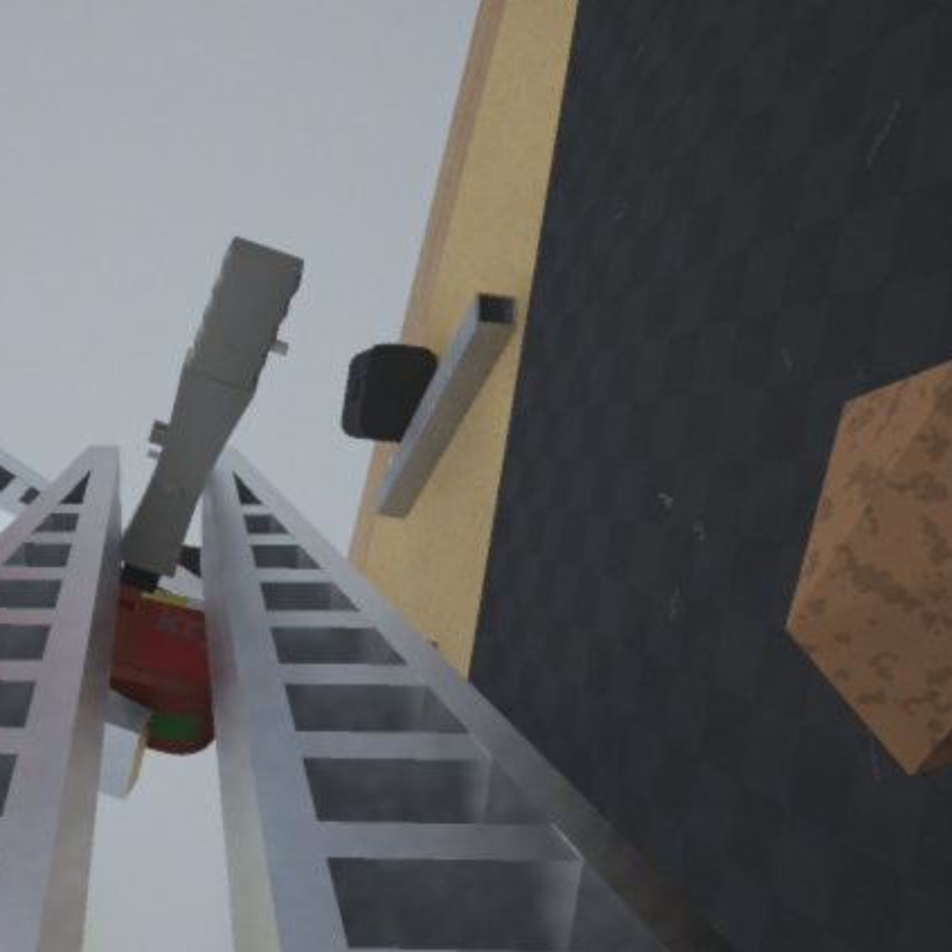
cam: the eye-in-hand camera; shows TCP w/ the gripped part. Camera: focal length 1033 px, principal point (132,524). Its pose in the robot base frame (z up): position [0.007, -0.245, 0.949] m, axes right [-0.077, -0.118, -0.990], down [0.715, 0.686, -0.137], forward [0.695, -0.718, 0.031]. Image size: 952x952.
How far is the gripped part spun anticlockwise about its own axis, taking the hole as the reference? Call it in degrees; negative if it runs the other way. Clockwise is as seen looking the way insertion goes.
3

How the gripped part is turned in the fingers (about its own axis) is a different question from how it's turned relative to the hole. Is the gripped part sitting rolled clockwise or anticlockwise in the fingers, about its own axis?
Clockwise

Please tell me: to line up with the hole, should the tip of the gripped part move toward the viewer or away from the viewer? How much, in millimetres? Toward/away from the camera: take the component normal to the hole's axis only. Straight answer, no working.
Toward, 0.9 mm

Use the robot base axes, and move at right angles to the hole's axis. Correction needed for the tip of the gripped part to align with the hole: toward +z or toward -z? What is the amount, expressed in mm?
+z, 2.7 mm

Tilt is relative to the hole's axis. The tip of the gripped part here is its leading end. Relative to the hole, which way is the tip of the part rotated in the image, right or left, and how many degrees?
Left, 10 degrees

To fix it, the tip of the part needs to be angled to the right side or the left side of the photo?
It needs to be angled to the right side.

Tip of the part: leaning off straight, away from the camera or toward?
Away

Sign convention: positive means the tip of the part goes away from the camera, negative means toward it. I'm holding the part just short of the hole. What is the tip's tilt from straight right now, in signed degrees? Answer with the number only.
6

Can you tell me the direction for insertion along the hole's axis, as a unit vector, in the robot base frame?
[1.00, 0.00, -0.03]

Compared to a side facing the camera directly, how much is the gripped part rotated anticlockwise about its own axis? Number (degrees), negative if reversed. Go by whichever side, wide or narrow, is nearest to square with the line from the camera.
4

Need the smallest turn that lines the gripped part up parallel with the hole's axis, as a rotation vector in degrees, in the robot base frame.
[0, 11, 5]

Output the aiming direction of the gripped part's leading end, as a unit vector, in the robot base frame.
[0.98, -0.09, 0.16]
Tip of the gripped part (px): (136,585)
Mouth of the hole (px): (115,600)
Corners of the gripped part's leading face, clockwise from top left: (119,575), (155,587), (153,595), (116,582)
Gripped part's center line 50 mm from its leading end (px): (242,318)
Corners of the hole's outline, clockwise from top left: (98,591), (137,600), (133,609), (94,599)
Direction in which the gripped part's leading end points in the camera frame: [-0.22, 0.62, 0.76]
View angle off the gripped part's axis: 38°
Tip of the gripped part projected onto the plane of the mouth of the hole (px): (135,596)
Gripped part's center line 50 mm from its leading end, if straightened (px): (159,277)
